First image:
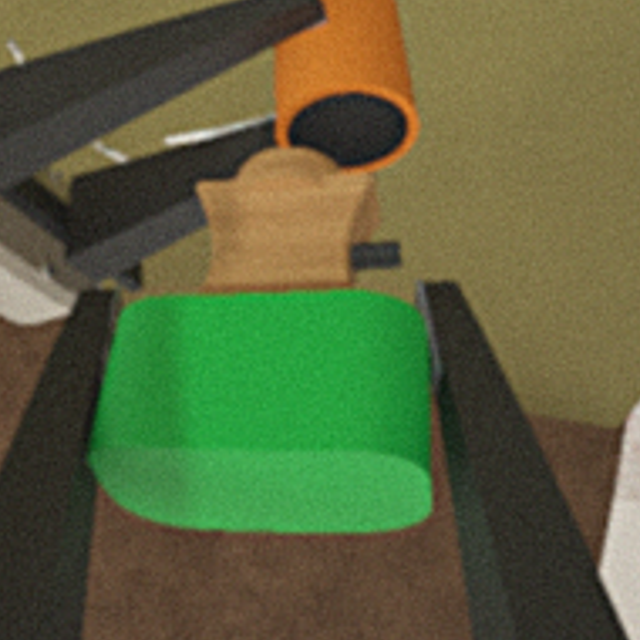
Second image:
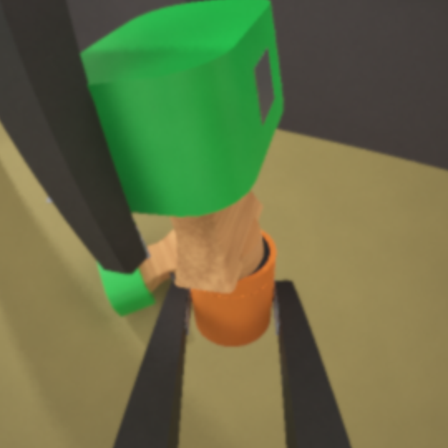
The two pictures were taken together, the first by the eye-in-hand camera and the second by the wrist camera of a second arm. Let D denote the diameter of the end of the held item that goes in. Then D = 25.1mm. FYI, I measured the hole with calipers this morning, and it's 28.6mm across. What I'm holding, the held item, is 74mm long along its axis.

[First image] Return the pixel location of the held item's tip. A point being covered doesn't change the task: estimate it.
(292, 184)

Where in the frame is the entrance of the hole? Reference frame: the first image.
(348, 132)

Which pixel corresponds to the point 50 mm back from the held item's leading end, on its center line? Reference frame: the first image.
(272, 380)

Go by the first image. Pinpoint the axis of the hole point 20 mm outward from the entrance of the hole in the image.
(355, 205)

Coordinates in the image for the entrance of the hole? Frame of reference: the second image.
(231, 250)

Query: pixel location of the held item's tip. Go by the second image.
(225, 255)

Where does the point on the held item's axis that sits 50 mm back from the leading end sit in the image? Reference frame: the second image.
(191, 118)

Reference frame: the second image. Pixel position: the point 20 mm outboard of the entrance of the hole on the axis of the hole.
(230, 206)

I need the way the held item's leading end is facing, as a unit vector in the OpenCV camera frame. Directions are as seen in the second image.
[0.16, 0.79, 0.59]

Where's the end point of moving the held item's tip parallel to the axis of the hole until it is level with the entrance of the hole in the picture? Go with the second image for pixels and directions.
(226, 277)

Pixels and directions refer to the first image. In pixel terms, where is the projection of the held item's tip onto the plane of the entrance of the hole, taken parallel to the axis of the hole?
(290, 147)

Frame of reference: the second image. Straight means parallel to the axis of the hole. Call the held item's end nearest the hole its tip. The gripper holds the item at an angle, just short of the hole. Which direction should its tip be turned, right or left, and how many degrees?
Left, 9 degrees

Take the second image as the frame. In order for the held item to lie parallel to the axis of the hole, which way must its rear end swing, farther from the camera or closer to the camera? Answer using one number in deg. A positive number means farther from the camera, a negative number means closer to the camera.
+3

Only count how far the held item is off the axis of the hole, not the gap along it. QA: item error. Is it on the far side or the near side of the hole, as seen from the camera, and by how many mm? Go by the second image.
Near side, 14 mm

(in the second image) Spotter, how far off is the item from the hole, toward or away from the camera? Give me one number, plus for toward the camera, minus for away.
+14 mm

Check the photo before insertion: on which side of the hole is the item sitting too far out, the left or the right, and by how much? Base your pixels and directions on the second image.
The left, 2 mm

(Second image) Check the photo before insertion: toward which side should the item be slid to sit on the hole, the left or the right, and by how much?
The right, 2 mm

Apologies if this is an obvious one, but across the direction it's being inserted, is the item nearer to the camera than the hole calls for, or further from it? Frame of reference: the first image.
further

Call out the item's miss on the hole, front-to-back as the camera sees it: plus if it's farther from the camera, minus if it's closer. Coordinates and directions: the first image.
+4 mm

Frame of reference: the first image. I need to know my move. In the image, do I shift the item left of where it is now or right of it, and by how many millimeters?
Right of it, 13 mm
